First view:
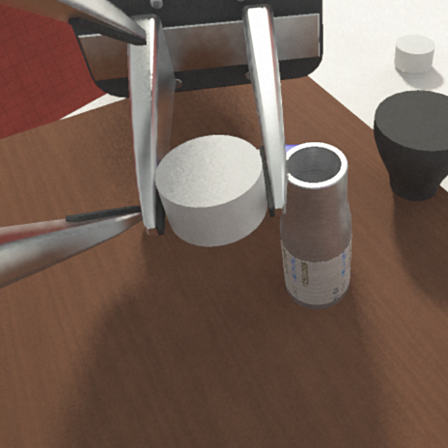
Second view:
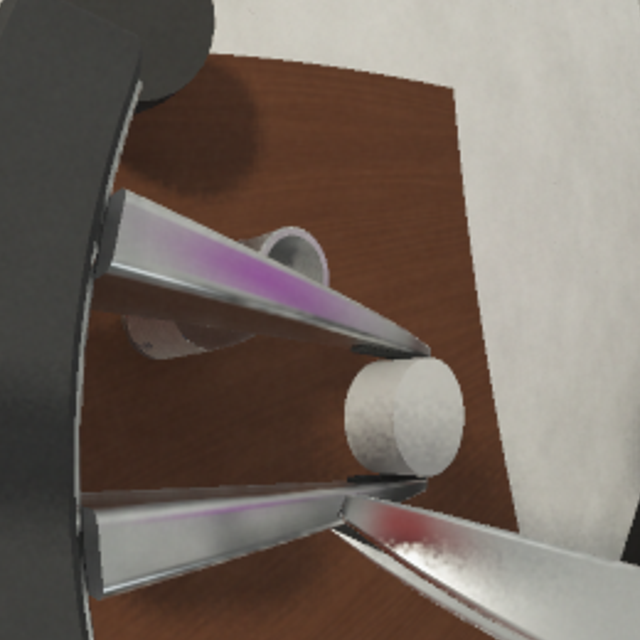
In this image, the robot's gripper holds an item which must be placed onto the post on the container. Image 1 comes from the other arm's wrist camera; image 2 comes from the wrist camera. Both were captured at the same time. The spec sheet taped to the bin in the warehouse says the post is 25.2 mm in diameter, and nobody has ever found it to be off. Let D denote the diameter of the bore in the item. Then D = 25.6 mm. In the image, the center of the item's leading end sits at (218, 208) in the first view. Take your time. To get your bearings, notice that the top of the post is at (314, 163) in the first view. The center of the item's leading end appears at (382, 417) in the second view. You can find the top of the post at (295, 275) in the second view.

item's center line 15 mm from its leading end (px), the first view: (210, 172)
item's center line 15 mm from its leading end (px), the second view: (425, 416)
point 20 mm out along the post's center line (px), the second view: (350, 263)
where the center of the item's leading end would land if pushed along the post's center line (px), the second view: (353, 417)
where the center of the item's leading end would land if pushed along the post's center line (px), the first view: (224, 231)
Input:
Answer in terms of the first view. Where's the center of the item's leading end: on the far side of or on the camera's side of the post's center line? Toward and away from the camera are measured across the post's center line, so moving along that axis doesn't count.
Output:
camera's side
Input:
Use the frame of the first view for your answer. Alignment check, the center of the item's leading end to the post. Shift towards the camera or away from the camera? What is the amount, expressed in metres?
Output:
away, 0.0267 m
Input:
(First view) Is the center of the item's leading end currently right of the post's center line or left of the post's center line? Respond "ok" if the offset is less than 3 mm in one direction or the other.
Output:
left
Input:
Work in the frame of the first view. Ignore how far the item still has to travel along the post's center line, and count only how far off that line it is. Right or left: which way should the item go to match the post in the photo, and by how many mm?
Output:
Right, 33.1 mm
